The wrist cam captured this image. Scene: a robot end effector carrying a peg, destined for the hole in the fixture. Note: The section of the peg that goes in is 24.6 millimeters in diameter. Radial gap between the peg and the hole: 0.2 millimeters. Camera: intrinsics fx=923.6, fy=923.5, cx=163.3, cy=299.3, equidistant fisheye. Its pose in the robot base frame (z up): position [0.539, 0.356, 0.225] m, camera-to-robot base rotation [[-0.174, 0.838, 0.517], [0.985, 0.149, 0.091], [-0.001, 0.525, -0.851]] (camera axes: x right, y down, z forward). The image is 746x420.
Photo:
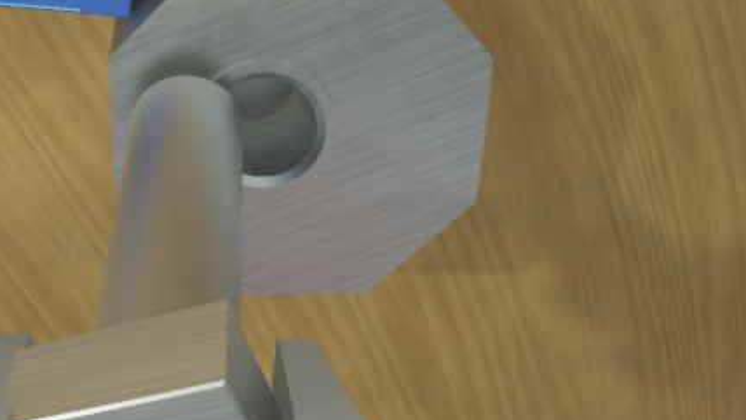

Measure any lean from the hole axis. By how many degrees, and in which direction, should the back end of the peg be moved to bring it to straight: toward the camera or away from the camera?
11.0°, toward the camera
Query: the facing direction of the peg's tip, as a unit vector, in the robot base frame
[-0.21, 0.03, -0.98]
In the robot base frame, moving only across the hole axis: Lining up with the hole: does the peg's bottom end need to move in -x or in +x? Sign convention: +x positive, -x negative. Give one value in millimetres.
+0.6
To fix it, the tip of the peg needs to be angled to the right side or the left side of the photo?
It needs to be angled to the left side.
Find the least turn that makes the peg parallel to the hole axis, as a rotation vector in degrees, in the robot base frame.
[-2, -12, 0]
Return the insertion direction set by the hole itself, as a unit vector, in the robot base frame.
[0.00, 0.00, -1.00]
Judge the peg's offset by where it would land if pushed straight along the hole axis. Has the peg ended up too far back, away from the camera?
No
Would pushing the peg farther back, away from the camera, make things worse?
No
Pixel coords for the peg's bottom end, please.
(187, 123)
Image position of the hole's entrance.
(264, 131)
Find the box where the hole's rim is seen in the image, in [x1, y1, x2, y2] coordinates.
[211, 80, 318, 180]
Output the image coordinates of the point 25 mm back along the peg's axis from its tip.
(181, 189)
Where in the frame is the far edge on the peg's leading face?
(197, 167)
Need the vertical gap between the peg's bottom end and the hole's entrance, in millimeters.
5.2
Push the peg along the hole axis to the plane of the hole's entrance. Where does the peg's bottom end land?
(186, 115)
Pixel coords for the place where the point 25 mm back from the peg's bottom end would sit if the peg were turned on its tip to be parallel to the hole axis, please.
(189, 167)
